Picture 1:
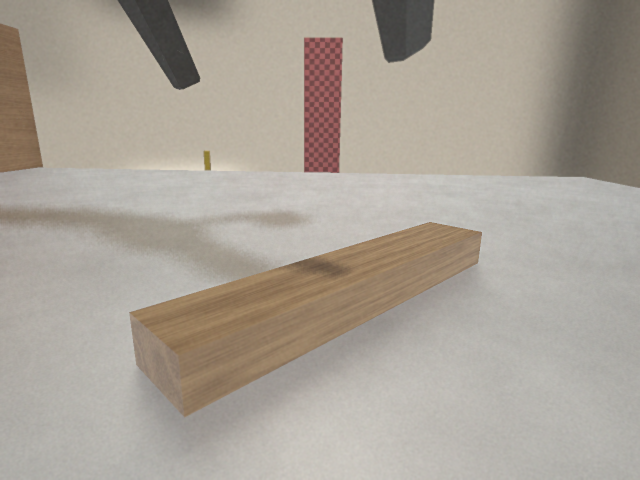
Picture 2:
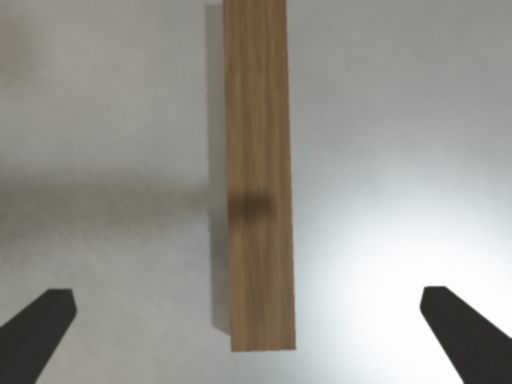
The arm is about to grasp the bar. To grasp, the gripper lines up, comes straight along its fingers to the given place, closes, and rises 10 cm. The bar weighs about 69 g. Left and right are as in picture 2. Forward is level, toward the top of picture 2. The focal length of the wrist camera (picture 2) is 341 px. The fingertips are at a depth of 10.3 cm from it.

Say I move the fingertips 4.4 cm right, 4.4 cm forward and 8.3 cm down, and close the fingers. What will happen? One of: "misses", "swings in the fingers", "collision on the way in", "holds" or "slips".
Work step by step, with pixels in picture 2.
Open fingertips: (234, 174) and (422, 174)
Their height above the table: 0.8 cm
Way in: a finger hits the bar at (227, 191).
Answer: collision on the way in

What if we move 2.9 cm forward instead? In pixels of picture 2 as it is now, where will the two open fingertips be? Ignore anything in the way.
(76, 202) and (419, 200)

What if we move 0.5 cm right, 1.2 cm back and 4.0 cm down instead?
(135, 300) and (384, 297)
